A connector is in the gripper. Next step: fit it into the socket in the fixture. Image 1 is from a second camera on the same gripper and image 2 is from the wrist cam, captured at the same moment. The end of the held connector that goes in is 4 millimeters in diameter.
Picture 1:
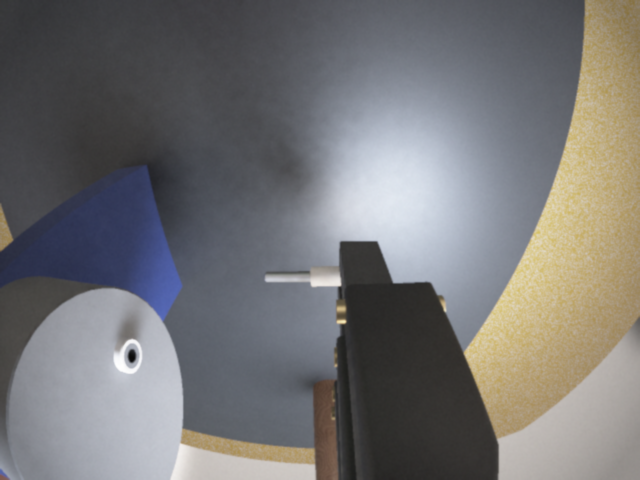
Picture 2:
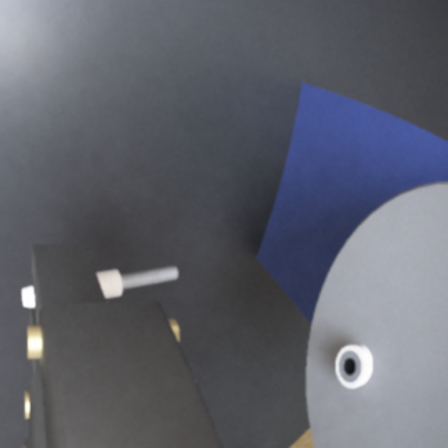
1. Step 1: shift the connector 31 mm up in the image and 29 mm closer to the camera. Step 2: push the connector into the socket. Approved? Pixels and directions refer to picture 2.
No. That move goes the wrong way. Tilt the connector's tail end 7° up in the image, pivoting on its tip. Move the connector 31 mm down in the image and 29 mm closer to the camera. Then slide it straight in.
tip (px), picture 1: [265, 276]
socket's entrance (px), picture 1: [132, 356]
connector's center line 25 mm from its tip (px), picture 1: [331, 275]
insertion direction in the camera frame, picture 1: [-1.00, 0.00, -0.02]
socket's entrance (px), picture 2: [349, 366]
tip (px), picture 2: [176, 272]
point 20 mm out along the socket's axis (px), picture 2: [299, 382]
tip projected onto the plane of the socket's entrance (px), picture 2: [273, 267]
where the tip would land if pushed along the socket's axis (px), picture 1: [180, 274]
